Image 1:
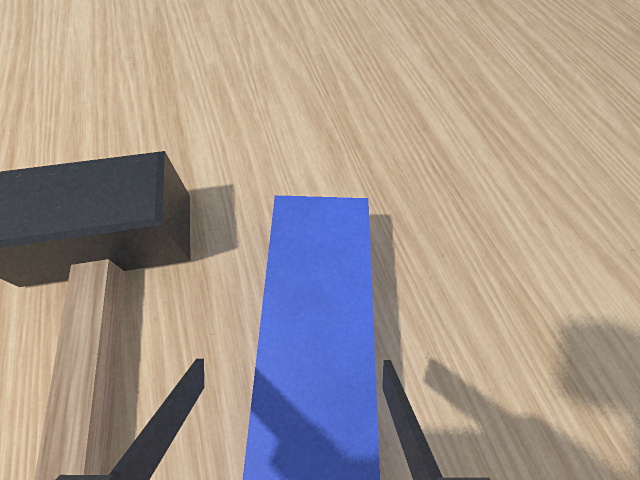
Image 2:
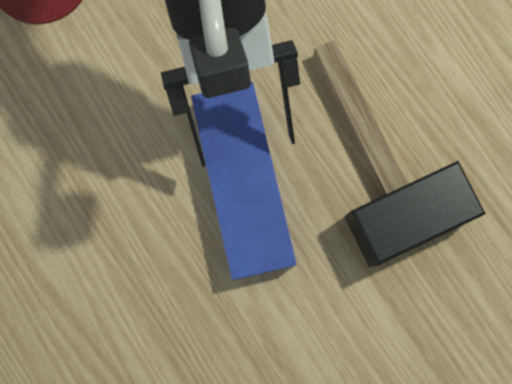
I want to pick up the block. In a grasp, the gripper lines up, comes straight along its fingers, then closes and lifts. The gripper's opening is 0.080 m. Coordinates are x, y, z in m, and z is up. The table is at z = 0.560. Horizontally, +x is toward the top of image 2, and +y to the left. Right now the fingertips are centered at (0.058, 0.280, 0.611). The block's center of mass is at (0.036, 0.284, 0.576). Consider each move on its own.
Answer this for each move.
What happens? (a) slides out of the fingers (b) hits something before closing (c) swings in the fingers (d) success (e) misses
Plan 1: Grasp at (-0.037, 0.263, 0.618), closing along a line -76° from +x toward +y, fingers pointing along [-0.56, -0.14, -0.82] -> e
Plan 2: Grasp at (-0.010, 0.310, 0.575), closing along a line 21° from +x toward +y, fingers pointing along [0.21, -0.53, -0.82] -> b
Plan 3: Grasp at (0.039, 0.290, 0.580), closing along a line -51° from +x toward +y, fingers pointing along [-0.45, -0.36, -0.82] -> b
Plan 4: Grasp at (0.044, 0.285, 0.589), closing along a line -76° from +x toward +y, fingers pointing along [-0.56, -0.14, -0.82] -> d
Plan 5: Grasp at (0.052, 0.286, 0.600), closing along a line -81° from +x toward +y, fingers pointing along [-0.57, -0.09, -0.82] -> e
